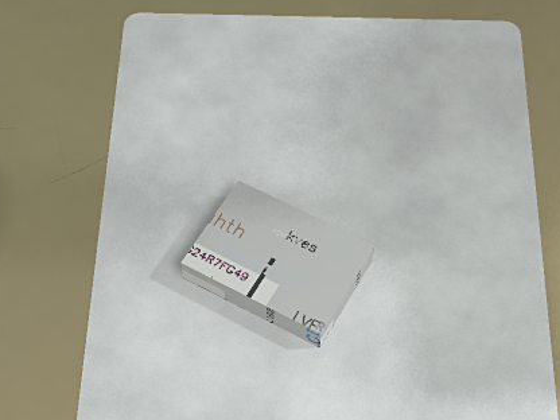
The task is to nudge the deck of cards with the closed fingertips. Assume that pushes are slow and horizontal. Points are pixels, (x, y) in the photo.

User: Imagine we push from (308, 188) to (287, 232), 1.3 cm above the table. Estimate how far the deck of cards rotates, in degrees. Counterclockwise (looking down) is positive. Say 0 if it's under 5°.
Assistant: 0
